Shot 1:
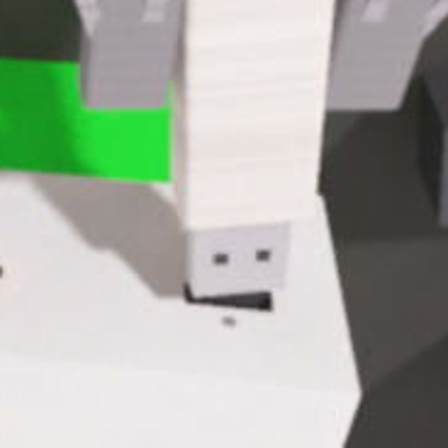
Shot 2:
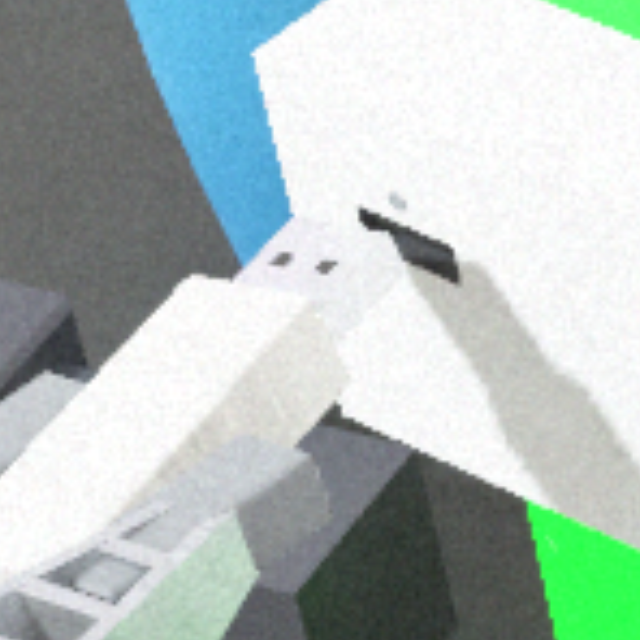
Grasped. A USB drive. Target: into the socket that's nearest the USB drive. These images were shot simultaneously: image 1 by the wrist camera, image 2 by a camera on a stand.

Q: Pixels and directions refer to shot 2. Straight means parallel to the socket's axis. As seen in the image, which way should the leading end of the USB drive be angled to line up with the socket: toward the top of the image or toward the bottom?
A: bottom
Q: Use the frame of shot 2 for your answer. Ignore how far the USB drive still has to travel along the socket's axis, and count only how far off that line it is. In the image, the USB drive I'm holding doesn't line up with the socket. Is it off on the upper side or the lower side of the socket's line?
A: upper
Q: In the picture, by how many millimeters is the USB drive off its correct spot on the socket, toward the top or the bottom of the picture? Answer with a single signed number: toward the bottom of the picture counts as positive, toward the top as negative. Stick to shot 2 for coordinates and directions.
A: -3.4 mm
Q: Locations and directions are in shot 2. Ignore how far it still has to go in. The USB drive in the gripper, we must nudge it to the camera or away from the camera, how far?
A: Away from the camera, 3.3 mm.
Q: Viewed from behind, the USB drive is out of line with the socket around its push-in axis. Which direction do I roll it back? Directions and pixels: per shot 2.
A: Clockwise
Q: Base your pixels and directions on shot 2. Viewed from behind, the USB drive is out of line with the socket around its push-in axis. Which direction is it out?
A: Counterclockwise
